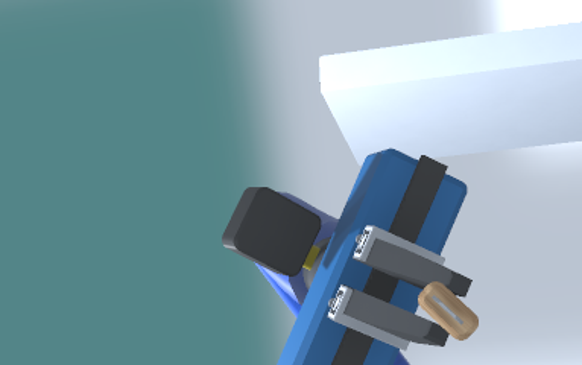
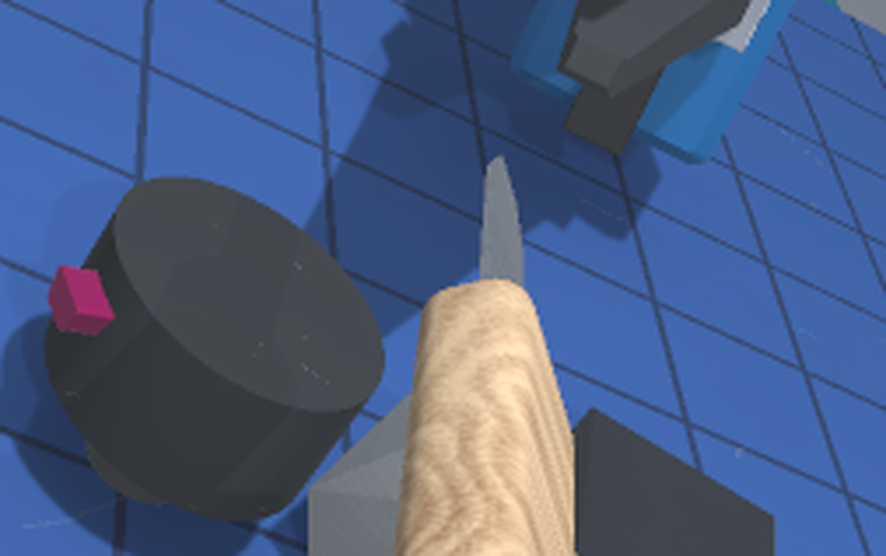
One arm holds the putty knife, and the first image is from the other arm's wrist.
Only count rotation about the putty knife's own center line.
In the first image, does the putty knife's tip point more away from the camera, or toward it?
Toward
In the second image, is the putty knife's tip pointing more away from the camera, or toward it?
Away
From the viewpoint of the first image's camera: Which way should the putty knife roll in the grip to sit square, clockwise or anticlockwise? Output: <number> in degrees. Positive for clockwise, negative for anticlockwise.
-19
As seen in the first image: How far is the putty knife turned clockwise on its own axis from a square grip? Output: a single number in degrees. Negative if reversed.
+19
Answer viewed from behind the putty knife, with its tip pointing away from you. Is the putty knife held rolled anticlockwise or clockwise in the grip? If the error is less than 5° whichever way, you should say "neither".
Anticlockwise
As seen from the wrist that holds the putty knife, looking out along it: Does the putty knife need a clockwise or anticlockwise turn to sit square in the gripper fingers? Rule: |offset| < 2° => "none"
Clockwise
